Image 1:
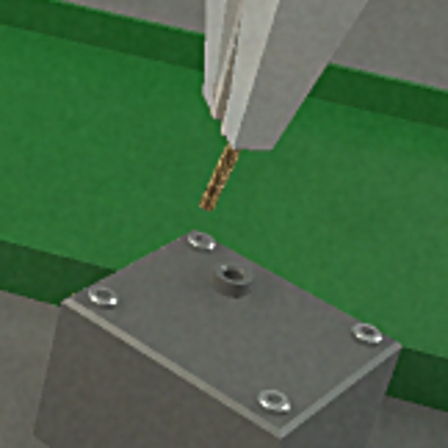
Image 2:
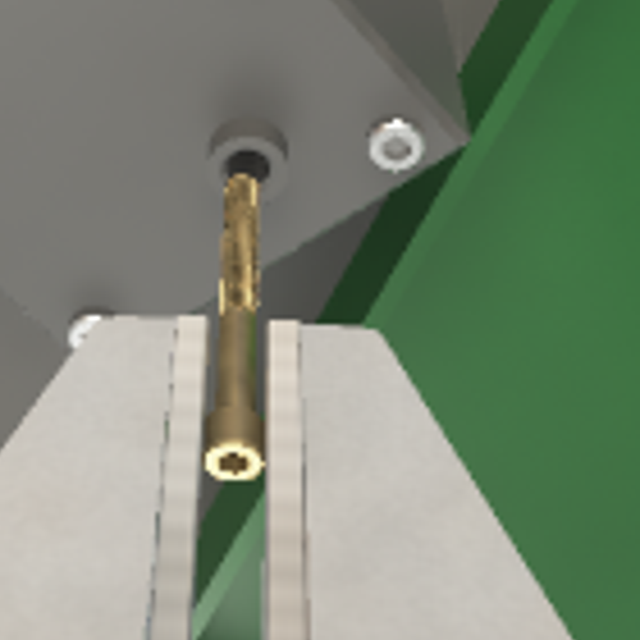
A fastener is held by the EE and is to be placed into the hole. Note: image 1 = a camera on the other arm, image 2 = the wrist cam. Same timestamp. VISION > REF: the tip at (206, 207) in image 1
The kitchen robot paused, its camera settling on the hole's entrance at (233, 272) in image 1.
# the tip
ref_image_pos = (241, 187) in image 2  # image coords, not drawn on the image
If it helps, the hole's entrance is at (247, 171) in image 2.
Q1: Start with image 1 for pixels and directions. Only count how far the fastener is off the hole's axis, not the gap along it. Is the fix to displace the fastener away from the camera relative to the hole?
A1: Yes
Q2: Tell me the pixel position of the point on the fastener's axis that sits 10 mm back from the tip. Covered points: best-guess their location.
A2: (226, 164)
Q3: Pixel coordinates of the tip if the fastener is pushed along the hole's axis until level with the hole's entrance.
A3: (188, 271)
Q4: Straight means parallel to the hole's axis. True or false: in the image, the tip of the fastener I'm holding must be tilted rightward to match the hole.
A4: True
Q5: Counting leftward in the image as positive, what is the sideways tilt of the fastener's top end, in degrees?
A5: -9°
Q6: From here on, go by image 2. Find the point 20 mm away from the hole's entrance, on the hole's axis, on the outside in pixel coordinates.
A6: (243, 314)
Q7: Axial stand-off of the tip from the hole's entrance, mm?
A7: 15.3 mm
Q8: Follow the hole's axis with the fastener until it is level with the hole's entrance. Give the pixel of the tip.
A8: (245, 88)
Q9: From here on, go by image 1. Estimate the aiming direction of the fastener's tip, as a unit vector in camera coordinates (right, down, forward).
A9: [-0.29, 0.84, 0.46]
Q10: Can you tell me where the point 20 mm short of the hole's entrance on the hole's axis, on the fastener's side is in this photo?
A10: (257, 188)
